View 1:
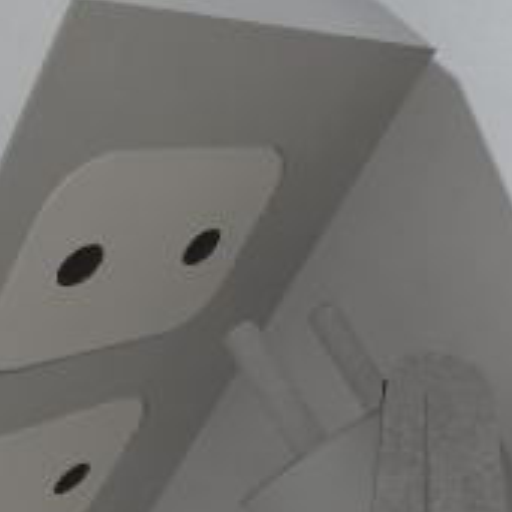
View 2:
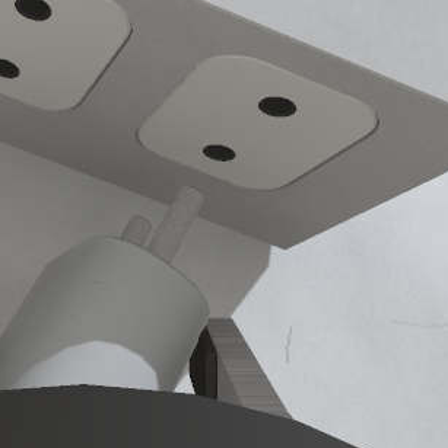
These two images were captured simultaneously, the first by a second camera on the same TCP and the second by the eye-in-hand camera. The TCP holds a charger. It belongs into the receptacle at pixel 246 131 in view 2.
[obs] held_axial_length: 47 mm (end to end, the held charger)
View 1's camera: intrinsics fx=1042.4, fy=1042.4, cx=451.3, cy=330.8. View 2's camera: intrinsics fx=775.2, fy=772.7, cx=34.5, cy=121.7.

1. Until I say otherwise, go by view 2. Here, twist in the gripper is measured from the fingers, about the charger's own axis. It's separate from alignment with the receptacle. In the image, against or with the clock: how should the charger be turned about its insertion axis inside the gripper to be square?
against the clock
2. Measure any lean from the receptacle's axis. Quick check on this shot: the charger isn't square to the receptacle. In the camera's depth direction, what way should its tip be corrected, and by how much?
Toward the camera, 6.3°
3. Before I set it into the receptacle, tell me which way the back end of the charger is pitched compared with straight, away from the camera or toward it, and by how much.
Toward the camera by 6.3°
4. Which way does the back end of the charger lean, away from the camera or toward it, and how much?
Toward the camera, 6.3 degrees.
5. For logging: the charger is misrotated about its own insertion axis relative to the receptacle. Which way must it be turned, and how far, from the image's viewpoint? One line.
counterclockwise 4.1 degrees
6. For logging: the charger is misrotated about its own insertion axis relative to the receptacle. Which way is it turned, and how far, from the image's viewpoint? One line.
clockwise 4.1 degrees
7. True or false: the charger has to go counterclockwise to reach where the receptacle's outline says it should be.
True.
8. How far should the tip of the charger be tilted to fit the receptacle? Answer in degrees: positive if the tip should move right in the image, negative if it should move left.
-14.5°
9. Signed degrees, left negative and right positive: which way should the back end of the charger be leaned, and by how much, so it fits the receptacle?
+14.5°
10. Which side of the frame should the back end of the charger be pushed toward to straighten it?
Right
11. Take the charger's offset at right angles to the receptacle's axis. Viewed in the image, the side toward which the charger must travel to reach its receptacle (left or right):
Right
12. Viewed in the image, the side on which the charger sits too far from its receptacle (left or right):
Left
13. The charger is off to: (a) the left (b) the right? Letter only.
a
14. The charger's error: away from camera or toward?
Away from the camera.
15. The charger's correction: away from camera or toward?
Toward the camera.
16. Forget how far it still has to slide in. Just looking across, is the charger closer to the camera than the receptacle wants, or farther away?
farther away
